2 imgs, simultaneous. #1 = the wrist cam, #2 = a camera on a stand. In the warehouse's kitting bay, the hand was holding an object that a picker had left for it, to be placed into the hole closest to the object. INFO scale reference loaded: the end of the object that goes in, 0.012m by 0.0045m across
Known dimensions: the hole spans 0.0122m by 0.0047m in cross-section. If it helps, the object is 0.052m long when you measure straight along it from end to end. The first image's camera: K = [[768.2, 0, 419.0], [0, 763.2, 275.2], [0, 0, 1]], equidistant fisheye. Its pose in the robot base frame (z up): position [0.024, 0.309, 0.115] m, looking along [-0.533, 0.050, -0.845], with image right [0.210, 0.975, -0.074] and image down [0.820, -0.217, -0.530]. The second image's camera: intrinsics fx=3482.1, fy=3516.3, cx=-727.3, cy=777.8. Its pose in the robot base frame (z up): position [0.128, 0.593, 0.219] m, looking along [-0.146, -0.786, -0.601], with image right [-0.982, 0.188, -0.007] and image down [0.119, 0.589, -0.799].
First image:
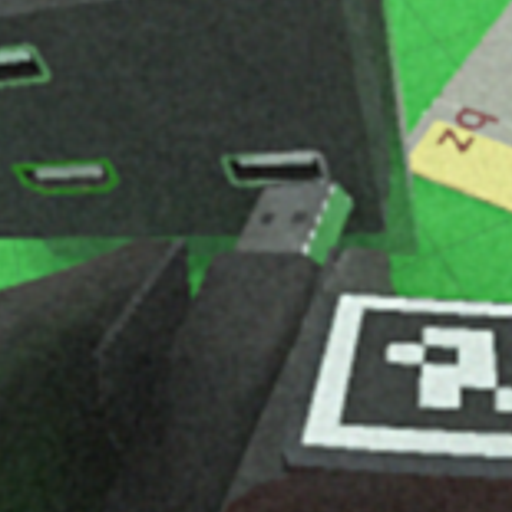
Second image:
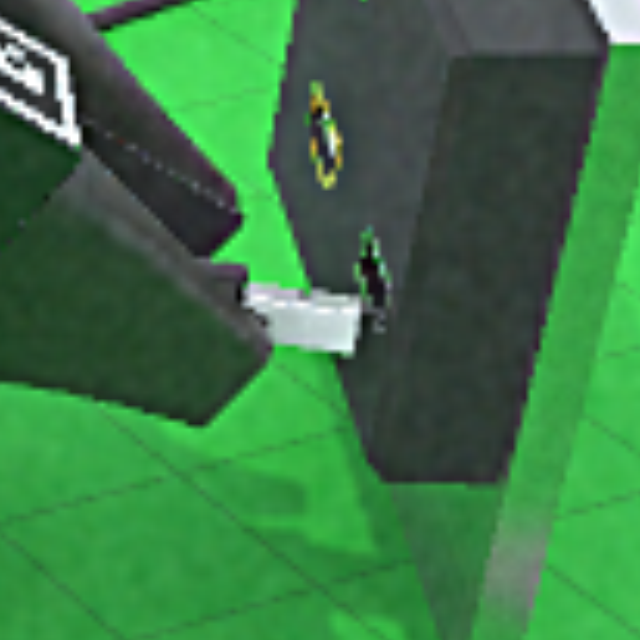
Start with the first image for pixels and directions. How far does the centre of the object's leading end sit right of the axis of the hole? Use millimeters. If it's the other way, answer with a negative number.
5

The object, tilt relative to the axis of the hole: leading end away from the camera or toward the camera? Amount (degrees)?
Toward, 5°

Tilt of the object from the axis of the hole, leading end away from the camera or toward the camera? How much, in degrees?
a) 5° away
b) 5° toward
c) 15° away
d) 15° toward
b

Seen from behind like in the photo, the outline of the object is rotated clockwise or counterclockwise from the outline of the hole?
counterclockwise

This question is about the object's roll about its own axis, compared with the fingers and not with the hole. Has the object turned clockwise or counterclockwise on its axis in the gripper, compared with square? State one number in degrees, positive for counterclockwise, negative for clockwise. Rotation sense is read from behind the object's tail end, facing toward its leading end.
27

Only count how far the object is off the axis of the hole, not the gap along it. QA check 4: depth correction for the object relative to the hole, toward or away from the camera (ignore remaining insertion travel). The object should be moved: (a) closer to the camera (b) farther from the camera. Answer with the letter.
a

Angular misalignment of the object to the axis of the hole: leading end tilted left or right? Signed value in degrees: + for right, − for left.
13

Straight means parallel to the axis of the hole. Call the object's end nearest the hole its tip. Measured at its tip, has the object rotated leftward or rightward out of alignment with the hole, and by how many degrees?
Rightward, 13°
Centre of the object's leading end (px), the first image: (308, 194)
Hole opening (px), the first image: (275, 169)
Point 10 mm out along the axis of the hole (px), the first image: (262, 231)
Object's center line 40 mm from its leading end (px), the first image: (182, 476)
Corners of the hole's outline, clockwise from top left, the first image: (226, 159), (317, 156), (324, 179), (235, 181)
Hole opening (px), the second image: (373, 278)
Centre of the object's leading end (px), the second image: (358, 326)
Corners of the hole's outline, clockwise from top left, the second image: (367, 230), (388, 287), (380, 328), (359, 270)
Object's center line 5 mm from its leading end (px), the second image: (309, 319)
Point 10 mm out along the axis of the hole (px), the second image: (276, 276)
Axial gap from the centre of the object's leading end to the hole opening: 2 mm
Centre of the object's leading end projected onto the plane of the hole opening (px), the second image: (374, 327)
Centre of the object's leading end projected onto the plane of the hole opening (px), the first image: (310, 184)

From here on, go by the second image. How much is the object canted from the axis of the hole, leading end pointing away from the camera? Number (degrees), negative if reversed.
-13

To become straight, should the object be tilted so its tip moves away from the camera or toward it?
It should be tilted so its tip moves away from the camera.
